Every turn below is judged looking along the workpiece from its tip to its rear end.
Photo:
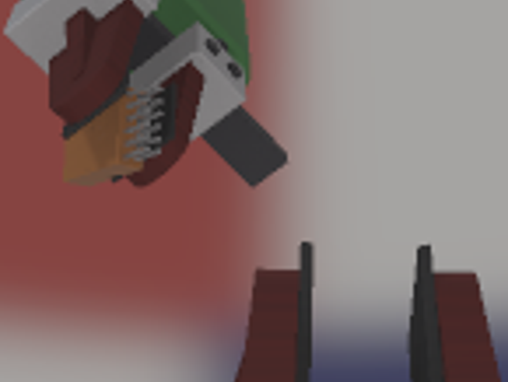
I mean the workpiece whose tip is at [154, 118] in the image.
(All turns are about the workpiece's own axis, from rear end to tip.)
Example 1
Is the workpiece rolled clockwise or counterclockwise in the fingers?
Counterclockwise
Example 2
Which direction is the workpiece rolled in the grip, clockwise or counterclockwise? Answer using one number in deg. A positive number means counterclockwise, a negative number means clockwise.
+31
